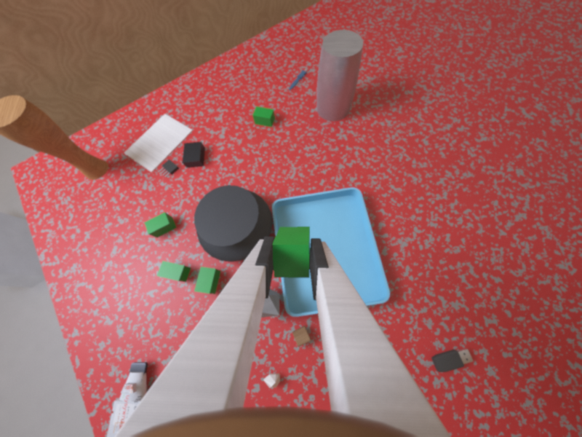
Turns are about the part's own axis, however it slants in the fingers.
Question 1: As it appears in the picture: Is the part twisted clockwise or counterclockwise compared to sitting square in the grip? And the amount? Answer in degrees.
Counterclockwise, 4°
